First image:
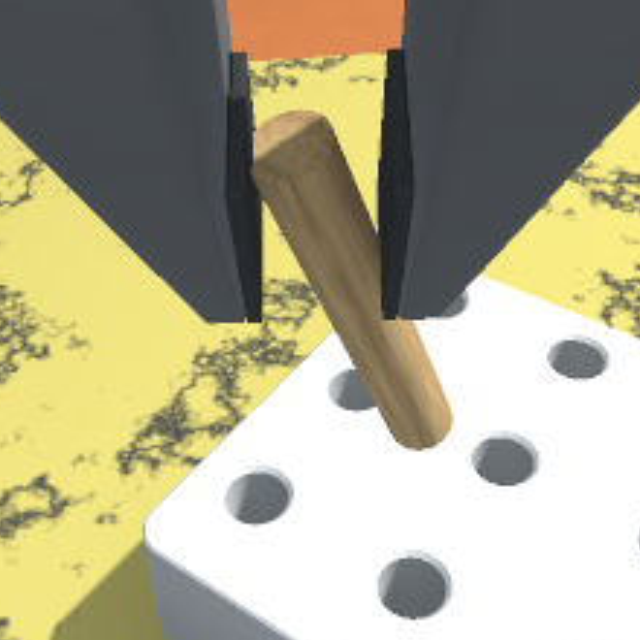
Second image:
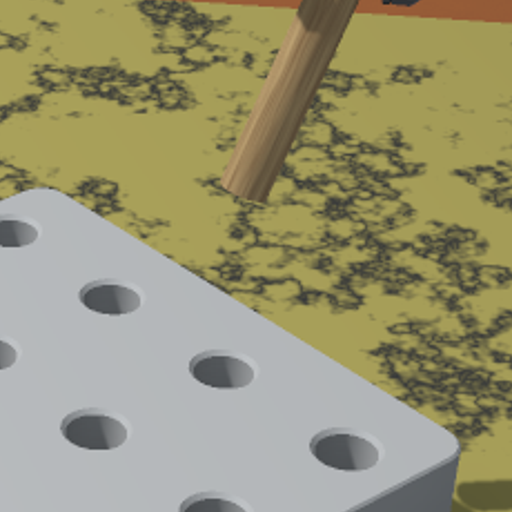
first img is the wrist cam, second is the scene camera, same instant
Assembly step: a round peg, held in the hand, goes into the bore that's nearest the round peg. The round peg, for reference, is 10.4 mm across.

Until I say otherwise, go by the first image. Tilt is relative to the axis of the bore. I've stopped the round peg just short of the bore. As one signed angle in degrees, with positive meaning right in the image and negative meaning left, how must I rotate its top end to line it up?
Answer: 14°
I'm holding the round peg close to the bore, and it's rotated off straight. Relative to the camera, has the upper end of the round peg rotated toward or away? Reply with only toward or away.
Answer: toward
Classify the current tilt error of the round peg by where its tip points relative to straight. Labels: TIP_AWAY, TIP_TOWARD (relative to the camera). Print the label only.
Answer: TIP_AWAY
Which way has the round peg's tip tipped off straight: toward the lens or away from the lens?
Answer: Away from the lens, by 17°.
